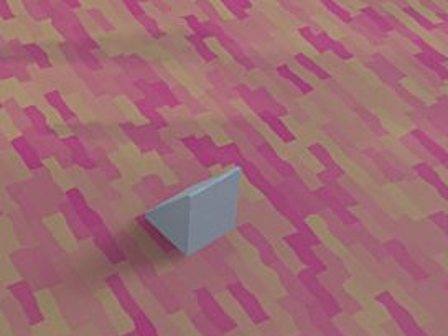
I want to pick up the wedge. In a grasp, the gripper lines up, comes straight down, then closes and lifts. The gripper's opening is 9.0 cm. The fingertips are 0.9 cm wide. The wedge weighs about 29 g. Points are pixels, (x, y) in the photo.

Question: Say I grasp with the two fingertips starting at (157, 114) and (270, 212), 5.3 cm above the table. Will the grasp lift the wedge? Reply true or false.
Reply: false
